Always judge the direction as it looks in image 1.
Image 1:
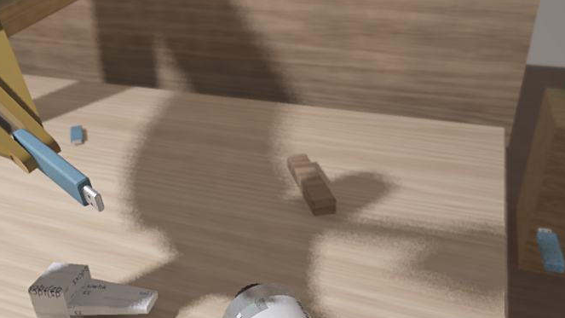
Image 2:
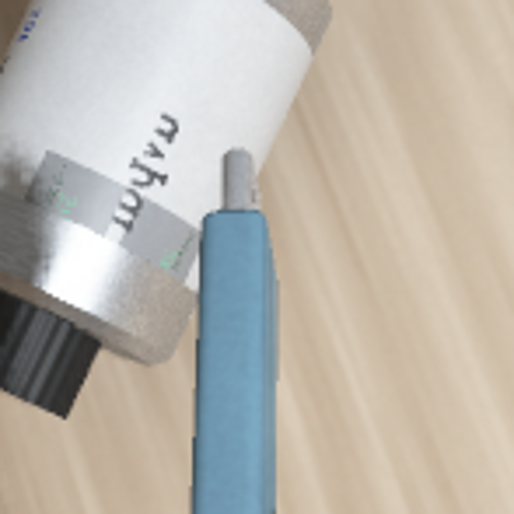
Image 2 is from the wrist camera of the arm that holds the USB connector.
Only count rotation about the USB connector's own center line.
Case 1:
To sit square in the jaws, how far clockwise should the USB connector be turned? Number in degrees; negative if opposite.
-6

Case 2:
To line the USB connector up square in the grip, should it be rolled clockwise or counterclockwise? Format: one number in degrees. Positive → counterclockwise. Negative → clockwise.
+6
